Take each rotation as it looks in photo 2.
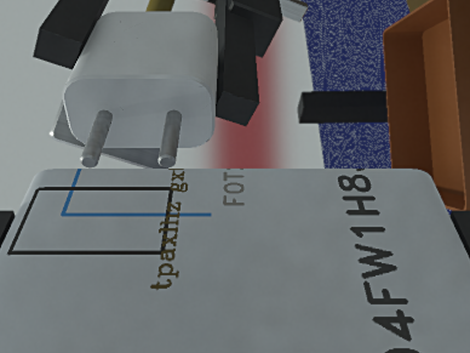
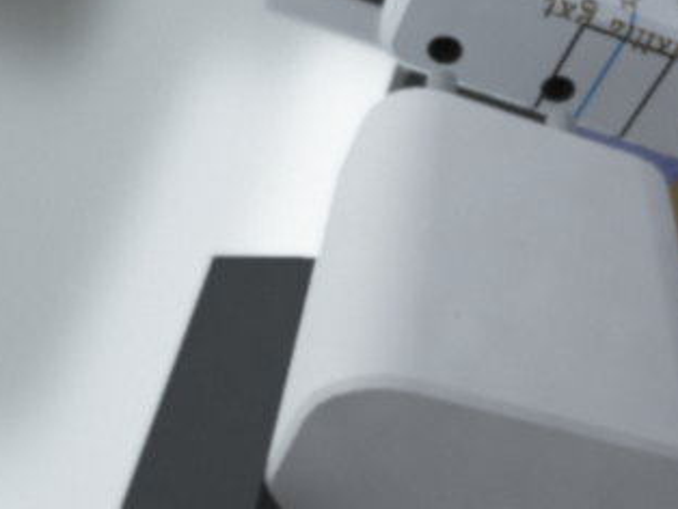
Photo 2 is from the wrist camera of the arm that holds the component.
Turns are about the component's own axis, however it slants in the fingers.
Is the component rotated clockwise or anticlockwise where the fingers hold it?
Clockwise
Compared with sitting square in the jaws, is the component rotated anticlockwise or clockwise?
Clockwise
